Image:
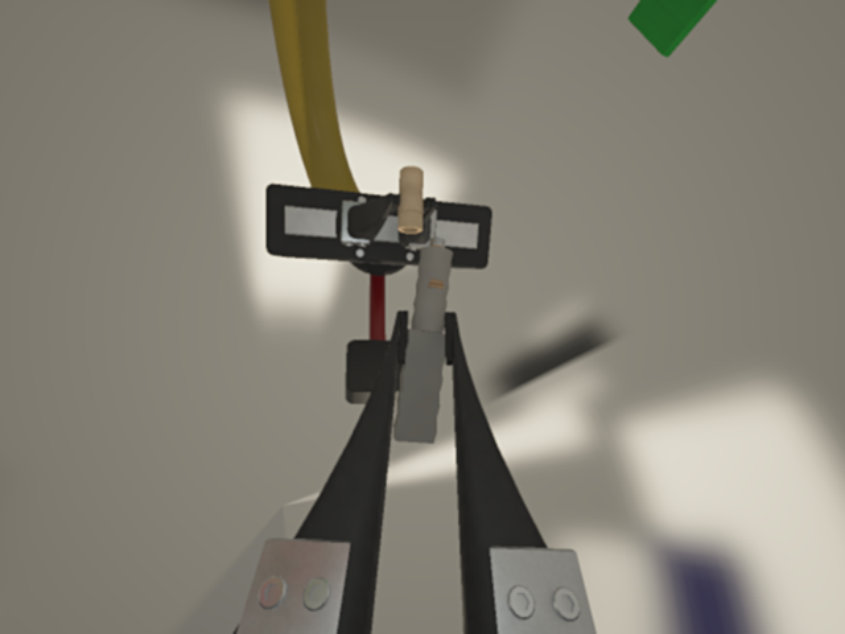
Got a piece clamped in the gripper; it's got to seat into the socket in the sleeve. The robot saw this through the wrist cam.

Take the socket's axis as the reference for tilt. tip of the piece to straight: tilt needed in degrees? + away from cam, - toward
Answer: -6°
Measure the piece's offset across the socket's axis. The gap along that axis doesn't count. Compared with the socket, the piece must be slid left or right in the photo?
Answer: Left
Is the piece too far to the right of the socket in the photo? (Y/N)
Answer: Y
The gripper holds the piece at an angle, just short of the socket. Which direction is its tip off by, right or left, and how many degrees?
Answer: Right, 6 degrees
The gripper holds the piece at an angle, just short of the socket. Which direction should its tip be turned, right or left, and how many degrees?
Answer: Left, 6 degrees
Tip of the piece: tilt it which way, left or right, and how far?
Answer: 6° to the left
